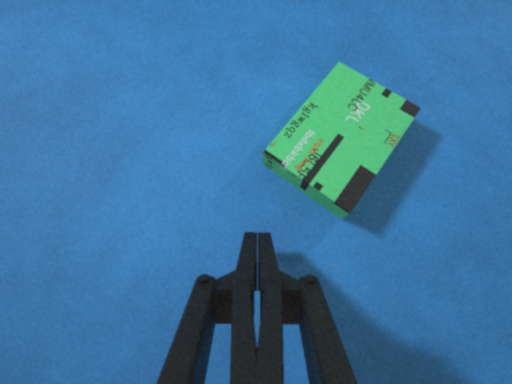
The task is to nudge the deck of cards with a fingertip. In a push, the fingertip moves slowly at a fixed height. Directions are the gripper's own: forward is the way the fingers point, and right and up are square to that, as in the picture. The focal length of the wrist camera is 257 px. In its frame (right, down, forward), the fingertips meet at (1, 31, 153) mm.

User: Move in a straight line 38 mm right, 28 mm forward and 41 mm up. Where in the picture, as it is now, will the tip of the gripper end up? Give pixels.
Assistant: (316, 167)

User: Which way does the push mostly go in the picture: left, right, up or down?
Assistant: up

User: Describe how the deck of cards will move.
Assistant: It slides along with almost no turn.
